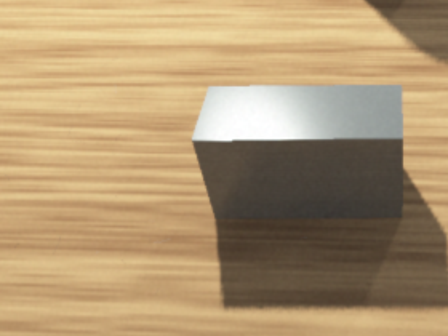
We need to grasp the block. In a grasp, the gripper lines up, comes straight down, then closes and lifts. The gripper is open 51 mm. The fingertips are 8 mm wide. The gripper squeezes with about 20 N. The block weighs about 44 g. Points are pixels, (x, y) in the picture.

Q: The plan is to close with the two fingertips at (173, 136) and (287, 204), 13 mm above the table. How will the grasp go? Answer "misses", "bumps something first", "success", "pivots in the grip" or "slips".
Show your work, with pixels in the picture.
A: Way in: clear.
The fingers overlap it by 21 mm from their tips.
They meet a corner or a slope.
That's too steep for friction to hold.
Answer: slips
